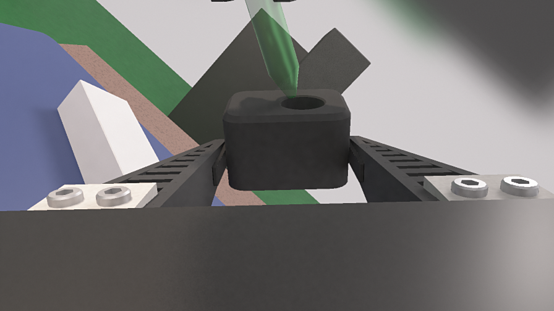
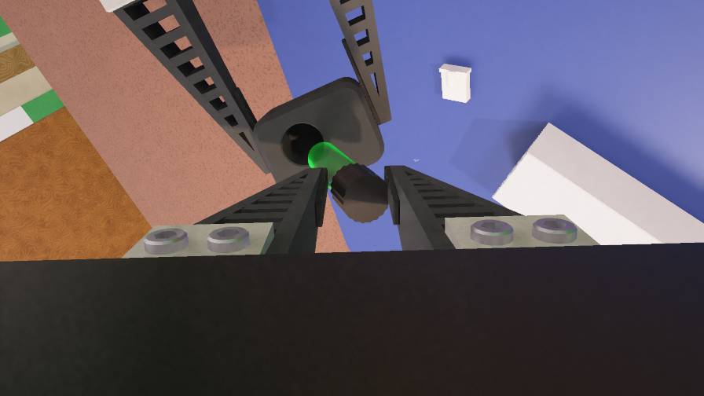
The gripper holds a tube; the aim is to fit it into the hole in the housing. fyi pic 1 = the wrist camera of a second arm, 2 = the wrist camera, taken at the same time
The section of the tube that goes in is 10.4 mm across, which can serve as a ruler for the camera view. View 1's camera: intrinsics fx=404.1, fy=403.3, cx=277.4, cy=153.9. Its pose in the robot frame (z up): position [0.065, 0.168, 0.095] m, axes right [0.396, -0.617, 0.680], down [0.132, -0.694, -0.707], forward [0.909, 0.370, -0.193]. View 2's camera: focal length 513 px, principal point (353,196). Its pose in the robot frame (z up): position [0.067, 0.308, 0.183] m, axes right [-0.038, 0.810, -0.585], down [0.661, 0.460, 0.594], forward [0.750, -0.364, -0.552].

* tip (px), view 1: (292,97)
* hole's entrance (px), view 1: (302,102)
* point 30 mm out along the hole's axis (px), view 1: (301,4)
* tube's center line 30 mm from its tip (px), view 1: (264,6)
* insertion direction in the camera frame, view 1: [0.03, 0.90, 0.43]
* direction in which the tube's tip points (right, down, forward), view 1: [0.30, 0.92, 0.23]
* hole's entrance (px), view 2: (302,144)
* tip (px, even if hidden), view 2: (315,150)
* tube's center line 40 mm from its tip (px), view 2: (355,188)
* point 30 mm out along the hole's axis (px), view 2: (293,165)
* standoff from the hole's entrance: 0.6 mm
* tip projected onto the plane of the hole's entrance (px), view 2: (315,149)
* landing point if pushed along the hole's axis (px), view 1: (292,99)

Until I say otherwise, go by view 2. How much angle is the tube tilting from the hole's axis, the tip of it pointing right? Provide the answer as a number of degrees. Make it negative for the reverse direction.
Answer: -19.0

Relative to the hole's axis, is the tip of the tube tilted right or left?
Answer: left

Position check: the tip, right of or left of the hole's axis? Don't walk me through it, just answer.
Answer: right

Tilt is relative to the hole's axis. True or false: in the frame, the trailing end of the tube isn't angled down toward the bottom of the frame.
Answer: False

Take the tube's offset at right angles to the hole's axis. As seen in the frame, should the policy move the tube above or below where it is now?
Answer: Above

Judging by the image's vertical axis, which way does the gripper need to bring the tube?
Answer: Up

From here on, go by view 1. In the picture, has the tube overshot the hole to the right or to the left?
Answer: It has overshot to the left.

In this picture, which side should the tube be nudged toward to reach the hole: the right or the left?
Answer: It should be nudged toward the right.

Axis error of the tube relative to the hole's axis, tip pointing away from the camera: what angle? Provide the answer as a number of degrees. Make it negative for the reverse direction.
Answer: -10.5
